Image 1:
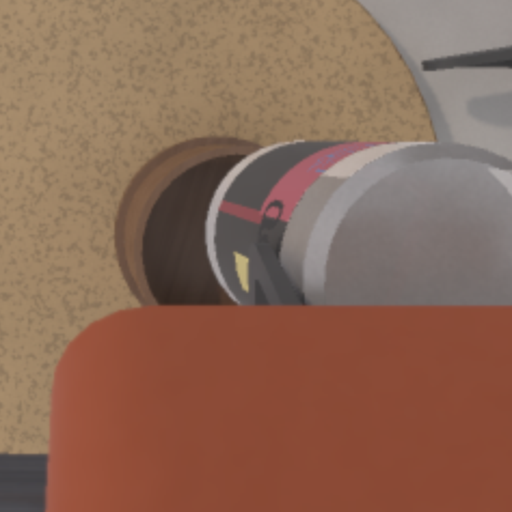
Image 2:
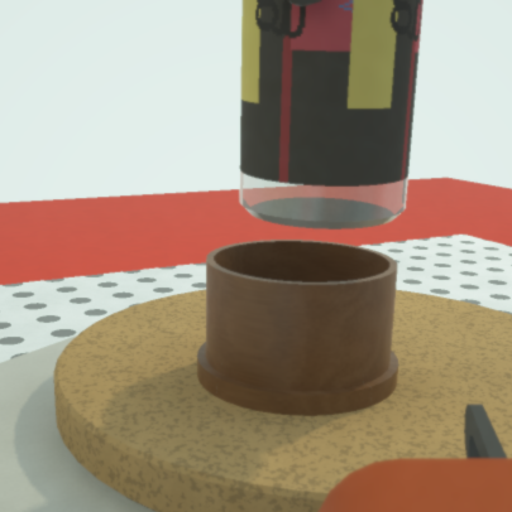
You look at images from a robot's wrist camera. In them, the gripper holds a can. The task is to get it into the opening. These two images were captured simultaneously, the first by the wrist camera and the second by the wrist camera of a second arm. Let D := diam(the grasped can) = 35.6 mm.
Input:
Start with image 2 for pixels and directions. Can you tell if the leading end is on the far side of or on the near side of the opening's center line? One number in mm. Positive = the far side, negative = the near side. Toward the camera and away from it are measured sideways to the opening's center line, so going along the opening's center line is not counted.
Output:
-9
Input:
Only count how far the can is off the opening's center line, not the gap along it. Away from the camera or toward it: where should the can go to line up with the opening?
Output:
Away from it
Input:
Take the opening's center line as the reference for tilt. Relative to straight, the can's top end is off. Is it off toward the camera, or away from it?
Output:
toward
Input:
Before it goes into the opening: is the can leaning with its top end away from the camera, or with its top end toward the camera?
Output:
toward
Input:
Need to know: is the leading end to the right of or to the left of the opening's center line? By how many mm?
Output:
4 mm right
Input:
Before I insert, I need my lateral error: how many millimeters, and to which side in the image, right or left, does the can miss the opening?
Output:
4 mm, right
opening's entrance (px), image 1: (240, 251)
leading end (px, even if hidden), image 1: (295, 232)
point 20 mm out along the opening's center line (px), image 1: (264, 266)
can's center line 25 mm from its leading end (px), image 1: (345, 249)
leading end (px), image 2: (321, 211)
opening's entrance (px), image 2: (301, 259)
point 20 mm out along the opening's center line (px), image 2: (305, 173)
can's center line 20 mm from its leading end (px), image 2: (326, 117)
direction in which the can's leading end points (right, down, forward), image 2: [-0.02, 0.94, 0.33]
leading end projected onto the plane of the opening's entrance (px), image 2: (318, 269)
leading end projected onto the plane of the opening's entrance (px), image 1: (278, 225)
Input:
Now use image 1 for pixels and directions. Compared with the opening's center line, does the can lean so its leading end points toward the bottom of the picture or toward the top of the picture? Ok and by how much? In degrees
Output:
0.4 degrees down
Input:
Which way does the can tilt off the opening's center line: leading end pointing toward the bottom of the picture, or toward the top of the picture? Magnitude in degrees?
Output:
0.4 degrees down
